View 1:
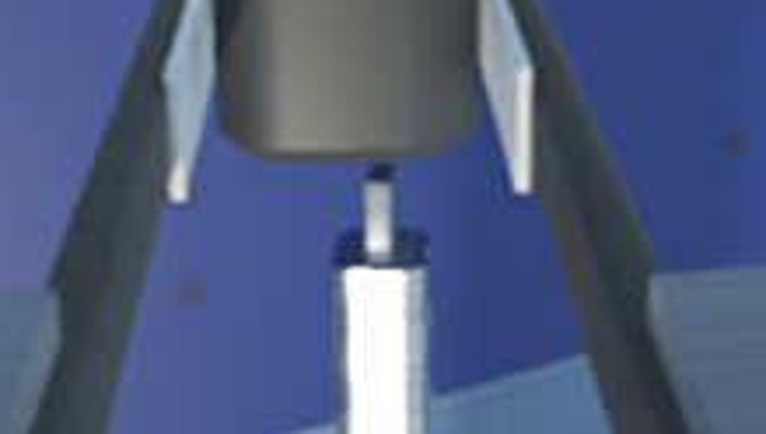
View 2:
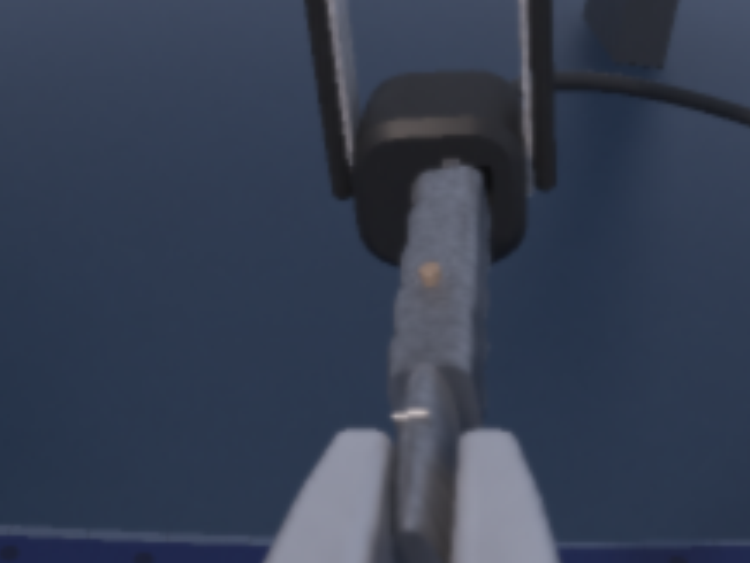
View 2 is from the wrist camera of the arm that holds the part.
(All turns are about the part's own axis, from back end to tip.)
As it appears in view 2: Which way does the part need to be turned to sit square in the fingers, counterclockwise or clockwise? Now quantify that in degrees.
10 deg clockwise

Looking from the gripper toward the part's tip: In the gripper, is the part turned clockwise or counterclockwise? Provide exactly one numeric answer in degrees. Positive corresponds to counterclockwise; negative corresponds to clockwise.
10

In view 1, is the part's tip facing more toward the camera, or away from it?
Toward
